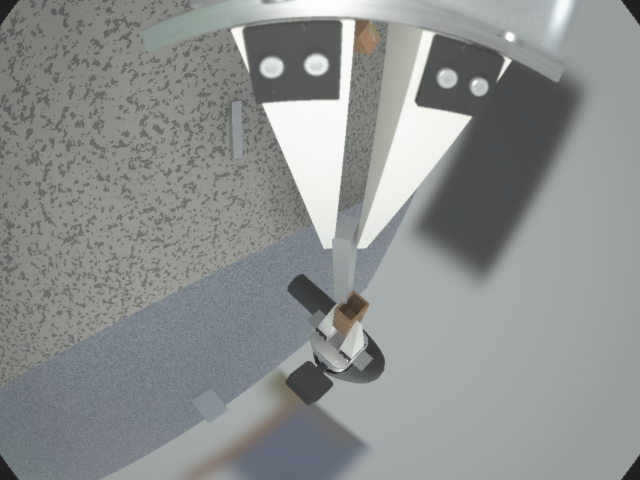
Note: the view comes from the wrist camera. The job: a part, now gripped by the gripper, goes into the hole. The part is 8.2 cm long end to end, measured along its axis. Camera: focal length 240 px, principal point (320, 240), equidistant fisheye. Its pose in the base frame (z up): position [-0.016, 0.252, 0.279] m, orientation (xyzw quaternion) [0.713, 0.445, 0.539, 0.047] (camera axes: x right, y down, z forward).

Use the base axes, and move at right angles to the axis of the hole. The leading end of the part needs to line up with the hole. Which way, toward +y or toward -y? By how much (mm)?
-y, 0.6 mm
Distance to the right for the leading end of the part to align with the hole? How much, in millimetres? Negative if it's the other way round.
9.1
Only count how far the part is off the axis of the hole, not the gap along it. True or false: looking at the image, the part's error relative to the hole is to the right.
False
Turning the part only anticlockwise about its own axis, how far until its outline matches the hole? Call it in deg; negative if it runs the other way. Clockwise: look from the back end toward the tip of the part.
-21.8
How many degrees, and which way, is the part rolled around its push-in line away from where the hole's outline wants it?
21.8° counterclockwise.
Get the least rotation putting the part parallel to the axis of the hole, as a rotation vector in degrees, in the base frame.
[0, 2, -2]
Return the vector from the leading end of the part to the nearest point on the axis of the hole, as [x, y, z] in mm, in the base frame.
[0.2, -0.6, 10.4]
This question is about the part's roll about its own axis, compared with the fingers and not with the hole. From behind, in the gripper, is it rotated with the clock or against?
with
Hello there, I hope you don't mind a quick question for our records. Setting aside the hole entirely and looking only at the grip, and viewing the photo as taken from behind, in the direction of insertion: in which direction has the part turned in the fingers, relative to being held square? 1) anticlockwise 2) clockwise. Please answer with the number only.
2
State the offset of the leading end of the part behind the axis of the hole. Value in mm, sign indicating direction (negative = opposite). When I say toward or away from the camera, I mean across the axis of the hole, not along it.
5.2
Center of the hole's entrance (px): (352, 306)
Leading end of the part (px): (343, 294)
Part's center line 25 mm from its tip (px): (344, 280)
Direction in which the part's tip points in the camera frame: [0.07, 0.58, 0.81]
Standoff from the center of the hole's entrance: 7.6 mm
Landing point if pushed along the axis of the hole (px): (342, 297)
